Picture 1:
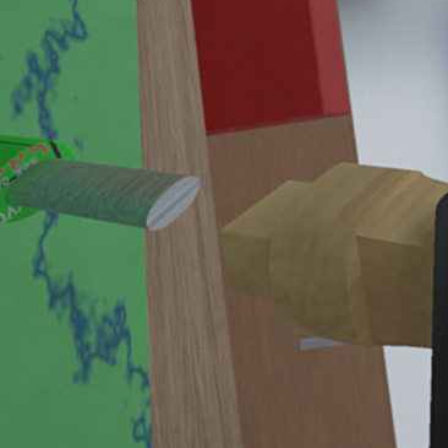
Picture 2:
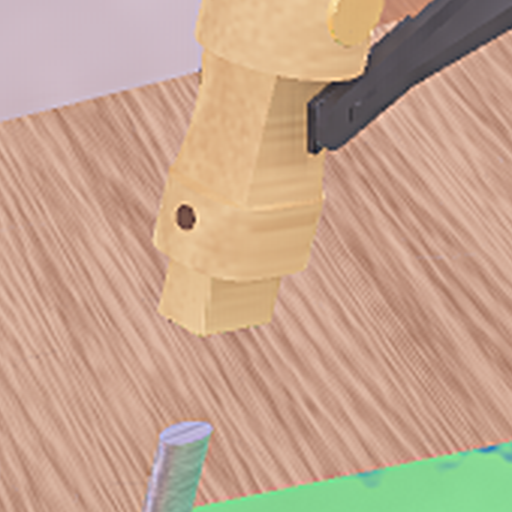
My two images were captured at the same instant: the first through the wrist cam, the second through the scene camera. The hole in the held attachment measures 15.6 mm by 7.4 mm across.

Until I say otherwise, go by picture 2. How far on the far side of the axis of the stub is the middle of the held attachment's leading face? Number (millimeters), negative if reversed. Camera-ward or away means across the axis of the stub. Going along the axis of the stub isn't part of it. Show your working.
Picture 2: leading end at (214, 318), stub at (185, 432)
Picture 1: leading end at (261, 232), stub at (174, 202)
Let g be the gap along the axis, d the offset away from picture 2's camera, and s the offset to the right in picture 2
s ≈ 0.1 mm
In picture 2 it looks 22.0 mm out along the axis: 0.91 g + 0.41 d = 22.0
In picture 1 it looks 2.9 mm across the axis (down is positive): 0.96 d - 0.29 s = 2.9
Solving: g = 22.8 mm, d = 3.1 mm
So: 3.1

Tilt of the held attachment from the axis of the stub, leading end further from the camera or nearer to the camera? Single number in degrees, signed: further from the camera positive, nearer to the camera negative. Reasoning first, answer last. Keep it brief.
If it were straight, the held attachment would be seen about 68° from end-on
It's seen about 68° from end-on
Its rear end leans 68 - 68 = 0°
So: 0

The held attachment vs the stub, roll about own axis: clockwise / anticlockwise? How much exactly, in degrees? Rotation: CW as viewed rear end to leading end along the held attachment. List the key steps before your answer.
Across its leading end, its midline runs from (192, 305) to (236, 331)
Matched to the stub, that would run from (189, 306) to (239, 330)
So it's rolled about 10° clockwise
So: 10 degrees clockwise

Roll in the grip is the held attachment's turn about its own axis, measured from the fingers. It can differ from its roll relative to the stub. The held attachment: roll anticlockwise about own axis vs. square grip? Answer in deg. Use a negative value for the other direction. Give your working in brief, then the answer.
Across its leading end, its midline runs from (192, 305) to (236, 331)
Square in the fingers, that would run from (189, 306) to (239, 330)
So it's rolled about 10° clockwise
So: -10
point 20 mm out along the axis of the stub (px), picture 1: (256, 215)
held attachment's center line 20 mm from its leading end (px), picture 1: (357, 248)
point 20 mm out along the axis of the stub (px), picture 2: (209, 337)
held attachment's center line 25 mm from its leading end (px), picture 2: (244, 195)
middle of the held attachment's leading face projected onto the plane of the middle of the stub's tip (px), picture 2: (188, 426)
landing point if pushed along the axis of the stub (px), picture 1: (166, 217)
